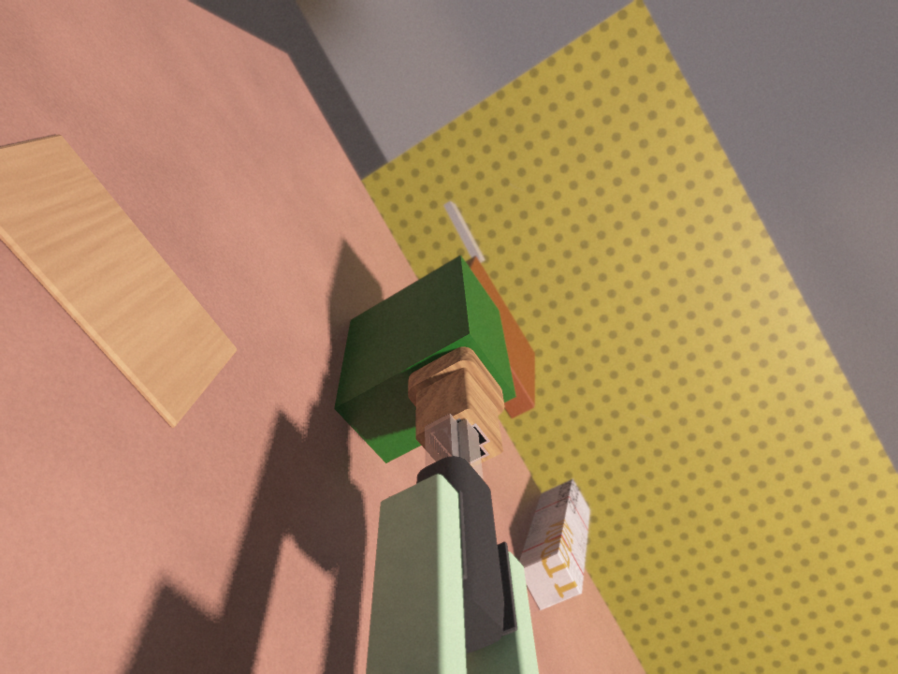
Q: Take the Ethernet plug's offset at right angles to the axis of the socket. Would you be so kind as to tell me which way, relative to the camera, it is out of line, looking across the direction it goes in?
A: Toward the camera
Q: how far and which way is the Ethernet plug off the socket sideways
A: 1.8 mm left
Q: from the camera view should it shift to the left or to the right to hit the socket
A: to the right
